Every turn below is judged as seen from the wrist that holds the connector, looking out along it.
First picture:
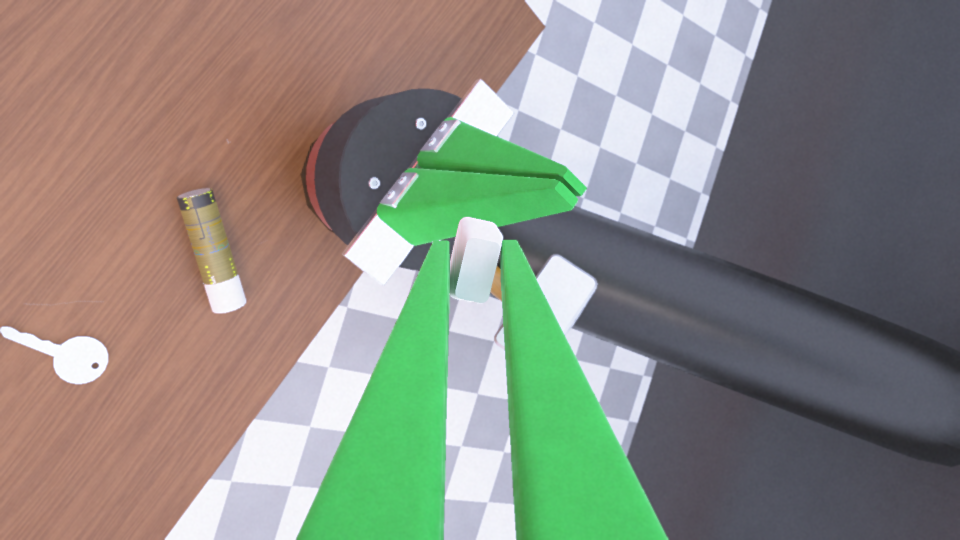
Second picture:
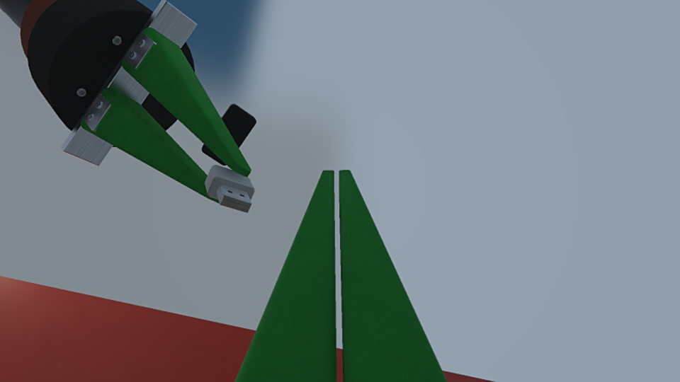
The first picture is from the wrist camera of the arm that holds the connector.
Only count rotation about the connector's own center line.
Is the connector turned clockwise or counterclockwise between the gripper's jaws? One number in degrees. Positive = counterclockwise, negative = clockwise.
-13.5
